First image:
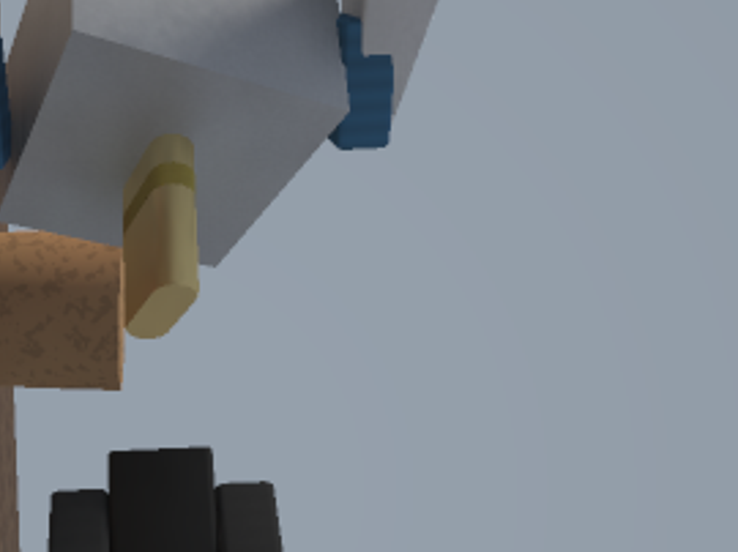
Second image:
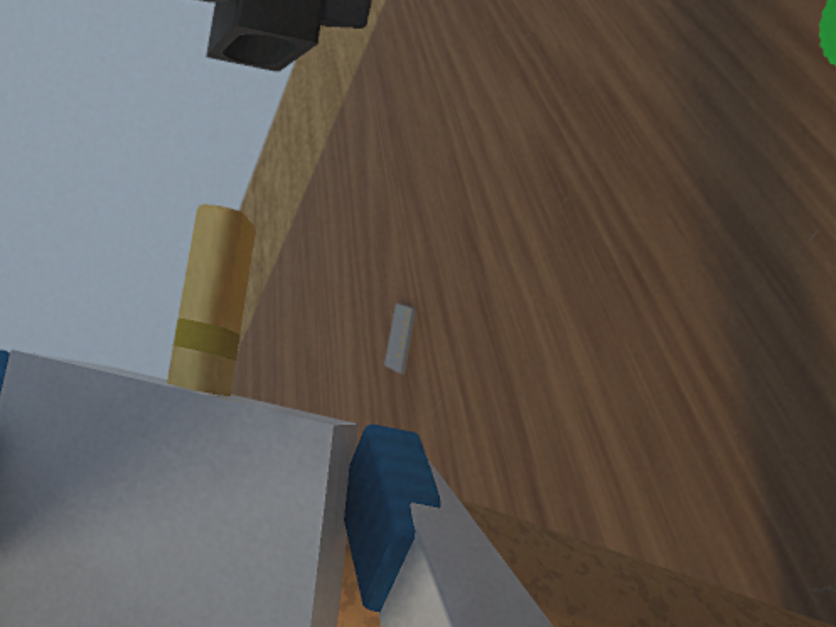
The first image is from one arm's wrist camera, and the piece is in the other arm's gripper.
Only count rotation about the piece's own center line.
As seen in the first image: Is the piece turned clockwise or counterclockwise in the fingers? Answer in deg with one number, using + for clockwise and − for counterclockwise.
23.8

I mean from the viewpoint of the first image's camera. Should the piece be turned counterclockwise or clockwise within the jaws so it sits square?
Counterclockwise

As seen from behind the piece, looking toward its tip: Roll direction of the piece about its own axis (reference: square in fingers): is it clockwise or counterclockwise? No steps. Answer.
Counterclockwise

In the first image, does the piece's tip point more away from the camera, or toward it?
Toward
